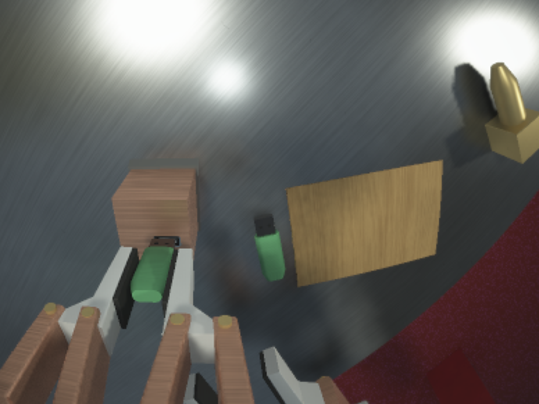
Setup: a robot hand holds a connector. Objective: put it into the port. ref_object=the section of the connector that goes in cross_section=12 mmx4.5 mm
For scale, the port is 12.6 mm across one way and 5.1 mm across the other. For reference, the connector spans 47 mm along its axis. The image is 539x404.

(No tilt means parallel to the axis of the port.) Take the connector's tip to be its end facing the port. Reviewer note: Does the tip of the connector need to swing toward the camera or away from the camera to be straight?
The tip needs to swing 9° toward the camera.

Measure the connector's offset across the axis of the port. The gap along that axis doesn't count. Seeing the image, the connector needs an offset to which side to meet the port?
The right
